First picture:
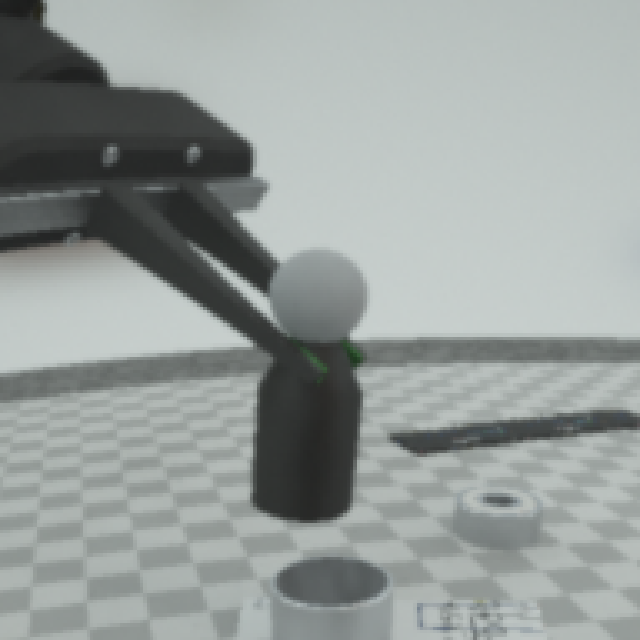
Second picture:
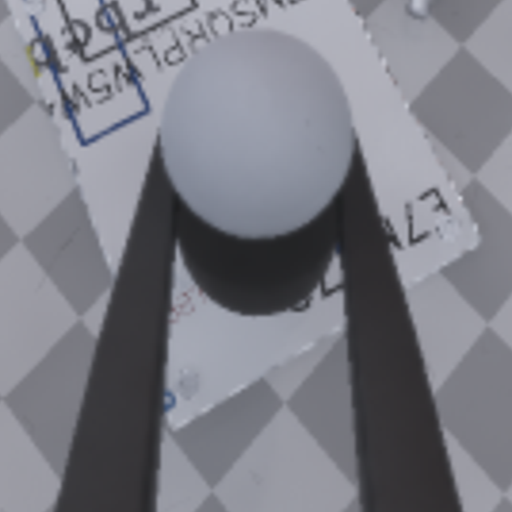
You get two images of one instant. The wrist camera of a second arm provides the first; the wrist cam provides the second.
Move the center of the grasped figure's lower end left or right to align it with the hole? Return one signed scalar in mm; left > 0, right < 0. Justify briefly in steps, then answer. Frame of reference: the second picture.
Leading end at (257, 224), hole at (249, 187)
Gap along the axis ≈ 21.4 mm
Pushed straight in, it lands at (254, 237)
Its miss has a component of 5.2 px right
Scale that way ≈ 5.27 px/mm
Offset = 5.2 / 5.27 = 1.0 mm
So: 1.0
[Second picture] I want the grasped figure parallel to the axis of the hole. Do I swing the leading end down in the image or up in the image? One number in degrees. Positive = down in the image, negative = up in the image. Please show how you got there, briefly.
Leading end at (257, 224)
50 mm back along its center line: (257, 142)
If it were straight, that would be at (266, 180)
The difference has a component of 37.7 px up in the image
At about 8.29 px/mm, that's 37.7 / 8.29 = 4.5 mm
Its rear end leans asin(4.5 / 50) = 5° that way, so its leading end points down in the image
So: -5
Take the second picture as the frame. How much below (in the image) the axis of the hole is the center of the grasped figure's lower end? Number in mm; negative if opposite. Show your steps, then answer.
Leading end at (257, 224), hole at (249, 187)
Gap along the axis ≈ 21.4 mm
Pushed straight in, it lands at (254, 237)
Its miss has a component of 50.0 px down in the image
Scale that way ≈ 5.85 px/mm
Offset = 50.0 / 5.85 = 8.5 mm
So: 8.5
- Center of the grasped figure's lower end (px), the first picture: (301, 503)
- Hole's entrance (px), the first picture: (331, 580)
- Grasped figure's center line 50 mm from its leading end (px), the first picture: (316, 320)
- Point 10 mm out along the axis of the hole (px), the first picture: (331, 546)
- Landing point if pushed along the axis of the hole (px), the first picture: (302, 575)
